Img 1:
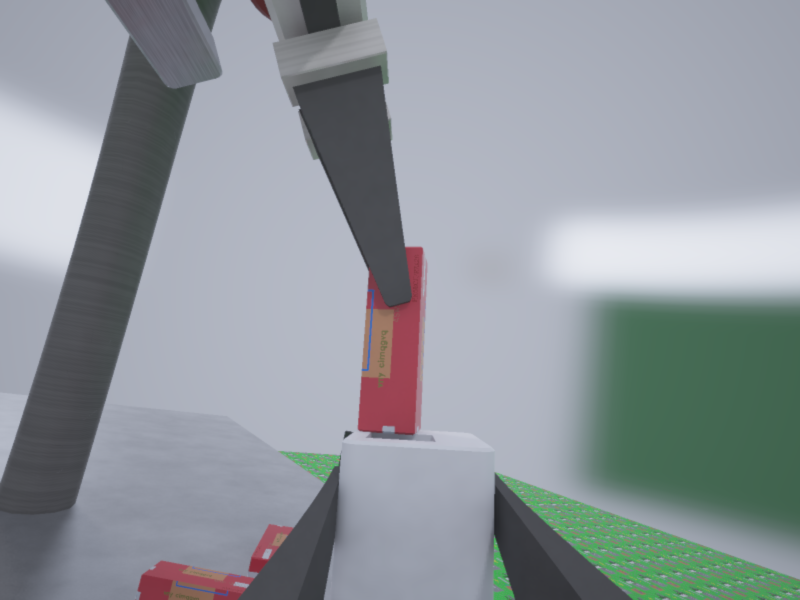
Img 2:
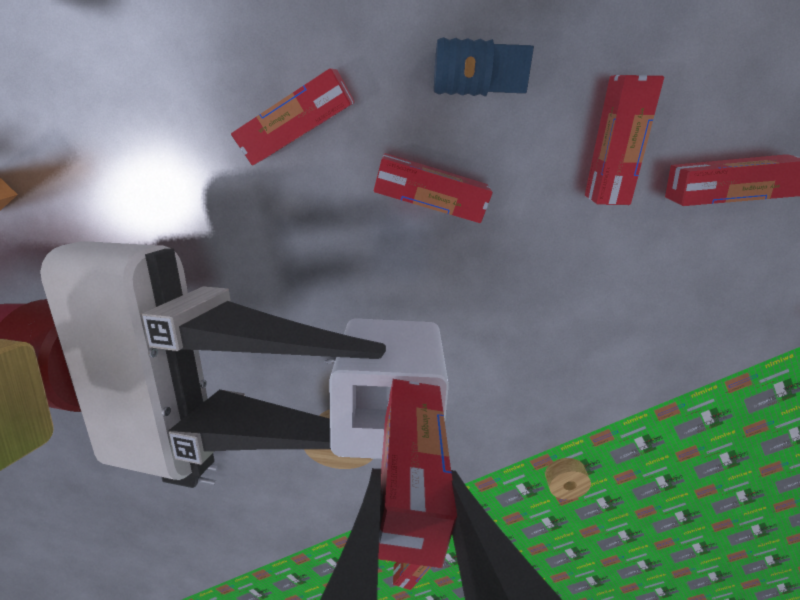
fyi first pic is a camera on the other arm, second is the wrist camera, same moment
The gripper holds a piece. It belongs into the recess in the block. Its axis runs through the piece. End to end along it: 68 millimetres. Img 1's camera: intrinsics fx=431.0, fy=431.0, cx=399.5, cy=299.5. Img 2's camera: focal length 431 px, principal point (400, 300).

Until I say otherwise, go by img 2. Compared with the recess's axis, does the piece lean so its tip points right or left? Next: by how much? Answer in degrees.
0 degrees

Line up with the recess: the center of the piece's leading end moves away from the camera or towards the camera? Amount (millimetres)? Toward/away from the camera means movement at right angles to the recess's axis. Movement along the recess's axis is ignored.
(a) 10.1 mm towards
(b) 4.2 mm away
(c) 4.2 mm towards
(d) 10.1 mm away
b

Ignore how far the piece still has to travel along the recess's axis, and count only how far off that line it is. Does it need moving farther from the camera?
Yes.

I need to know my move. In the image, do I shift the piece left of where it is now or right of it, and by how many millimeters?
Left of it, 14.8 mm

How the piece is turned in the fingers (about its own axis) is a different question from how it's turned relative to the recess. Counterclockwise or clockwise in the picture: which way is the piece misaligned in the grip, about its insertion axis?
clockwise

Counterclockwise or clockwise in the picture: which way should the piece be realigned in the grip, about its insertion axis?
counterclockwise

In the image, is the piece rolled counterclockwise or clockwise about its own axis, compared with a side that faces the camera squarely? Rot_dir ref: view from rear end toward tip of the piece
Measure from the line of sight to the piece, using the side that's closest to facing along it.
clockwise

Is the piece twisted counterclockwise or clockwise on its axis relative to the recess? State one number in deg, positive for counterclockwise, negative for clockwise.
-7

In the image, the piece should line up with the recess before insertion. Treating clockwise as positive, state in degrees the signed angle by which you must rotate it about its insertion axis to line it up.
-7°

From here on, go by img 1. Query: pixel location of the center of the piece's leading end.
(390, 431)

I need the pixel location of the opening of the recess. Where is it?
(401, 436)

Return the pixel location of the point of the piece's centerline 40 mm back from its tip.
(396, 324)

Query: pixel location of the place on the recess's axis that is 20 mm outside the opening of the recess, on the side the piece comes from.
(404, 375)

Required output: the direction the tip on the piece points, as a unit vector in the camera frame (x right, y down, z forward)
[-0.05, 0.98, -0.21]

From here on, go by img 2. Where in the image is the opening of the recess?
(377, 408)

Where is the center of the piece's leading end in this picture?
(412, 401)

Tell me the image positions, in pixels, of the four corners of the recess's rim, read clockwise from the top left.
(352, 385), (403, 387), (401, 430), (352, 427)

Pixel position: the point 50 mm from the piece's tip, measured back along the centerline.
(413, 490)

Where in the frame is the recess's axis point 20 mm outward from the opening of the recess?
(374, 438)

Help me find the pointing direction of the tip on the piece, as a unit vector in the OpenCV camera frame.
[0.02, -0.35, 0.94]

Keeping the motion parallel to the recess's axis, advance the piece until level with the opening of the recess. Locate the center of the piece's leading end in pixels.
(412, 401)

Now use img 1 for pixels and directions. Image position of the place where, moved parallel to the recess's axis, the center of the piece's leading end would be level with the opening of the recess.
(390, 431)

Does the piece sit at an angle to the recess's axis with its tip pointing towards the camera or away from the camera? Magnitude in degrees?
0 degrees
